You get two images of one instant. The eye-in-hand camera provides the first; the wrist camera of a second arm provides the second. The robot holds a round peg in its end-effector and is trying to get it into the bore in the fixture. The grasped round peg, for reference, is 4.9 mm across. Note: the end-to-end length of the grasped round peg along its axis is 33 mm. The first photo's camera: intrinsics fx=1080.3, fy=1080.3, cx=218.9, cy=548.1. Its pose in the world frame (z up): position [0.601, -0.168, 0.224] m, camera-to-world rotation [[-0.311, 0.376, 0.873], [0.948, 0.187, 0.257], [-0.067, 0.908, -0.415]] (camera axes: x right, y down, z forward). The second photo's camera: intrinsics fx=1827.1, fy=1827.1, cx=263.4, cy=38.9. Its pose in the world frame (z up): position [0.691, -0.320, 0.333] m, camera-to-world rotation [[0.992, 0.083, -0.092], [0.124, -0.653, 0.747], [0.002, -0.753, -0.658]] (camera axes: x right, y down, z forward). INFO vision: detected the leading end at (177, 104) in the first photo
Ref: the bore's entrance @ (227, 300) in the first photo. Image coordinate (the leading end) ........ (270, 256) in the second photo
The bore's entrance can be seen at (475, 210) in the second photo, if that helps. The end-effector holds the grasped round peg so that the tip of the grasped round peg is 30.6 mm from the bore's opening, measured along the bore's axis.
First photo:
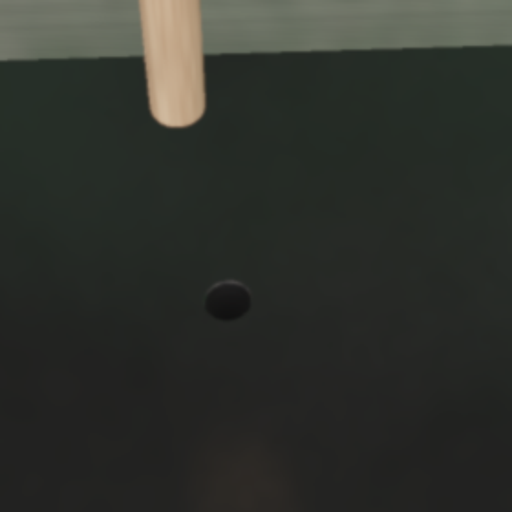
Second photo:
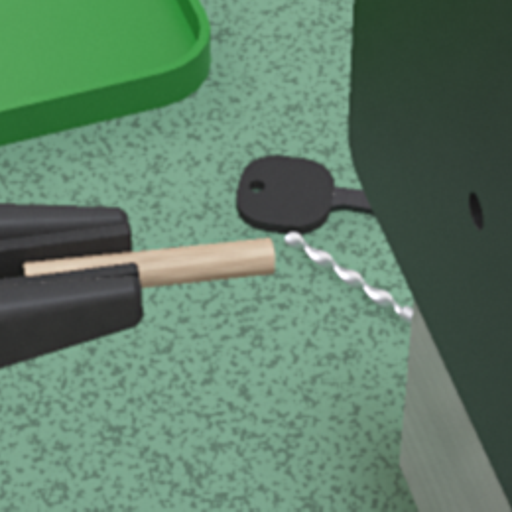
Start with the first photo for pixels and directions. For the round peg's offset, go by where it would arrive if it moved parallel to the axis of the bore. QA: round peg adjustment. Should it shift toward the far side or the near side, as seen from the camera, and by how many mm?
Far side, 1.5 mm
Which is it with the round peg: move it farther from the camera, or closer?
Move it farther from the camera, 1.5 mm.
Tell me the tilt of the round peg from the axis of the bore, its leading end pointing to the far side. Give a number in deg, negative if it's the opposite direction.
5
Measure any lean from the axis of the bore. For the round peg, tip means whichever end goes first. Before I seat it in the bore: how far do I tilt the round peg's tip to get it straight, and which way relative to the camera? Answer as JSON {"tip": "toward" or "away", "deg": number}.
{"tip": "toward", "deg": 5}
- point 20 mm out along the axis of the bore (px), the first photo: (210, 174)
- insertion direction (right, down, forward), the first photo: [0.09, 0.42, 0.90]
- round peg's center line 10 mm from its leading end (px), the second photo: (198, 263)
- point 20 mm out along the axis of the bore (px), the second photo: (340, 240)
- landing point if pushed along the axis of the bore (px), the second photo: (481, 210)
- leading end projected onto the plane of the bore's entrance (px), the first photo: (211, 314)
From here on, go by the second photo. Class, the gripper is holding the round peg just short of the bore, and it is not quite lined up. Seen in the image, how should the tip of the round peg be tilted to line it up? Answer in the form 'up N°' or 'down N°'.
up 6°
